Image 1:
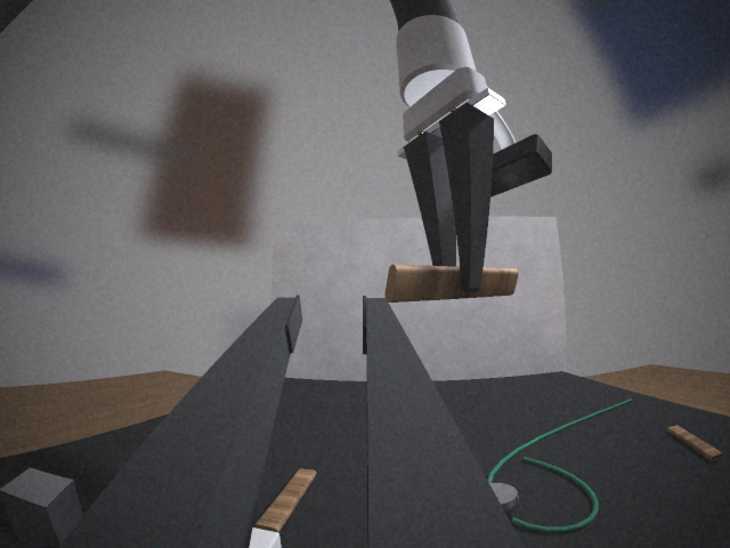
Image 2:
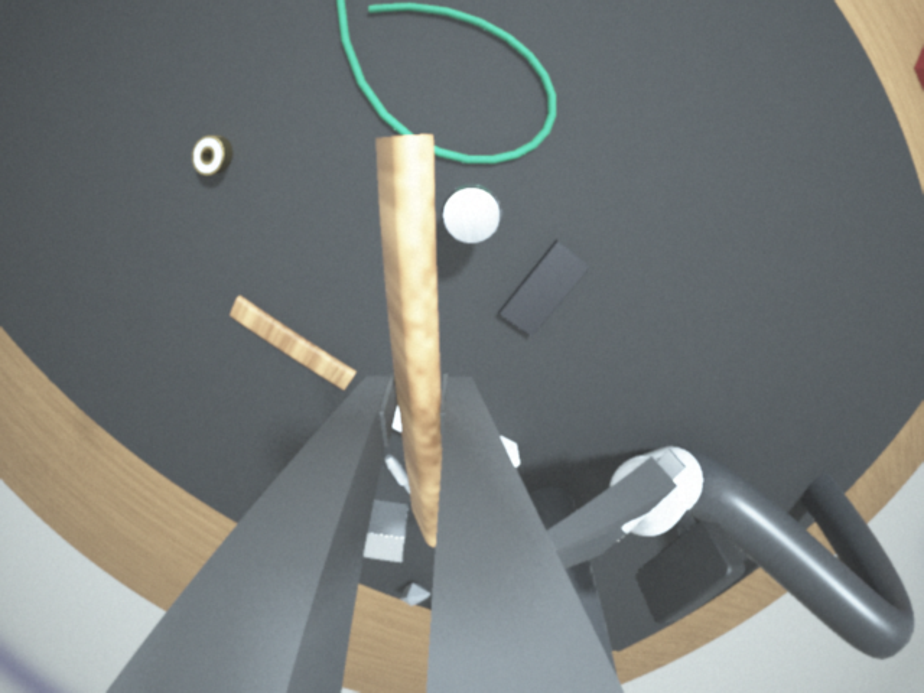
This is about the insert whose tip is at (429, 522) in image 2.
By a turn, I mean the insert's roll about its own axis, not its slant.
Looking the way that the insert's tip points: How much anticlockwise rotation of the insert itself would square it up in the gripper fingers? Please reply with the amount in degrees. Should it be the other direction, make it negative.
-23

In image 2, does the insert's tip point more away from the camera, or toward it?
away

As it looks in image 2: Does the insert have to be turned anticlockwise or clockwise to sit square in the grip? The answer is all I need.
clockwise

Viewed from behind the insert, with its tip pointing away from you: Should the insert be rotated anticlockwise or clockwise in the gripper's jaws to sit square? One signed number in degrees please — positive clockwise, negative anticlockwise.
23
